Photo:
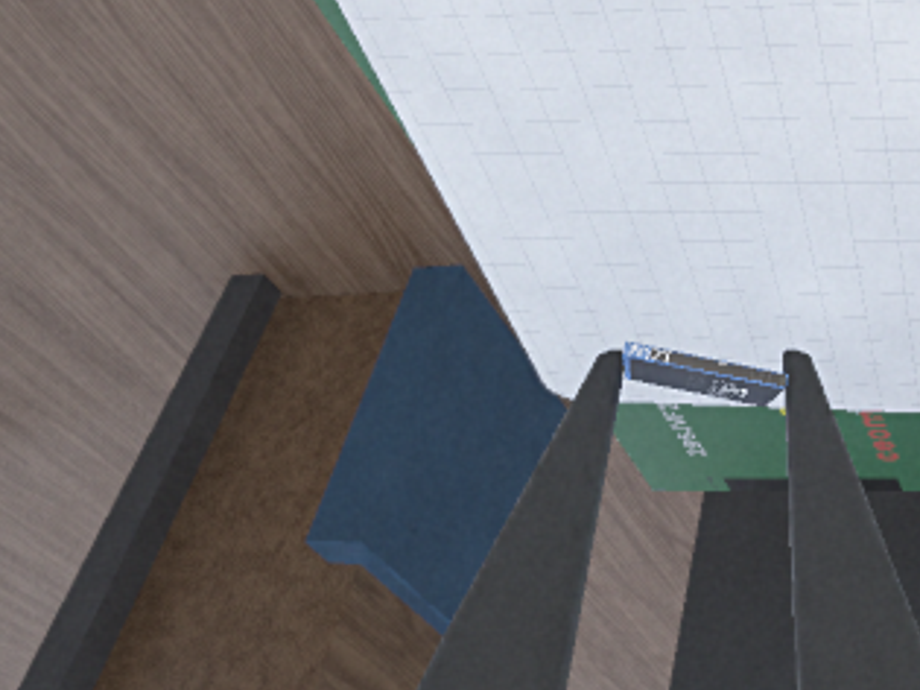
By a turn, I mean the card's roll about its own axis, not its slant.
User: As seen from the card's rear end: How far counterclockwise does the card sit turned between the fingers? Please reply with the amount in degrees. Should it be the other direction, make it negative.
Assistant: -11
